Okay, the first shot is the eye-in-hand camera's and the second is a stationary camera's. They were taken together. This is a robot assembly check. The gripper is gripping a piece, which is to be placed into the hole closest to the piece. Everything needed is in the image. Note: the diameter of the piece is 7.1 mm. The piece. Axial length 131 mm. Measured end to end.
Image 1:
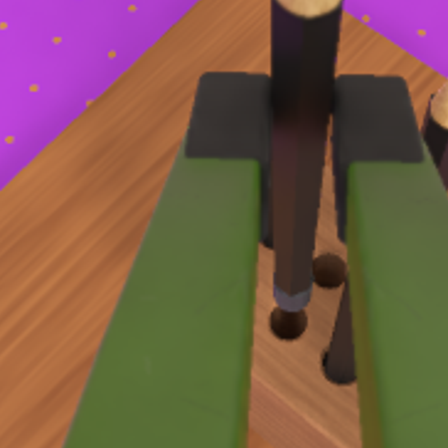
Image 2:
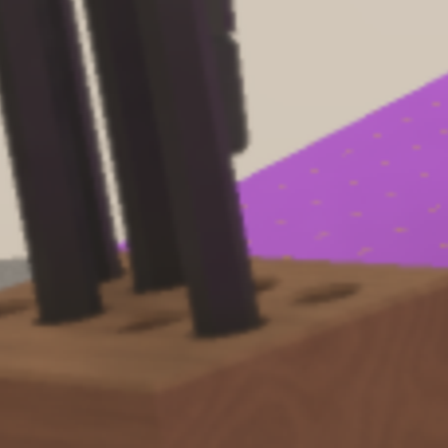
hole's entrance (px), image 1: x=288, y=319
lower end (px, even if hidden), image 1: x=292, y=293
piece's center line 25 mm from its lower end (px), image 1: x=294, y=259
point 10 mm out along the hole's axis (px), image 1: x=291, y=302
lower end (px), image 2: x=218, y=157
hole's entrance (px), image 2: x=241, y=288
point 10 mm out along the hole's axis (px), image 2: x=226, y=198
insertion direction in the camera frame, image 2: [0.16, 0.98, 0.16]
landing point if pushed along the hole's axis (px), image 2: x=241, y=288
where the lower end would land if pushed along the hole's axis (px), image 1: x=288, y=319

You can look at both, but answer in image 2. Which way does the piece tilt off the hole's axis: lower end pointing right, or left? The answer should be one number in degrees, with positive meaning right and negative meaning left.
-4

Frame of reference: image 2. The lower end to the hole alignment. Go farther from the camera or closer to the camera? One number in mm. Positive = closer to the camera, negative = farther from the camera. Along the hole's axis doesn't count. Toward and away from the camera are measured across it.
0

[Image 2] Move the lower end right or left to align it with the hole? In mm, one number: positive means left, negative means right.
0

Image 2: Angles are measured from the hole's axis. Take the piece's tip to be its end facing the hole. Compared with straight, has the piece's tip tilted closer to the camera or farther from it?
Closer to the camera.
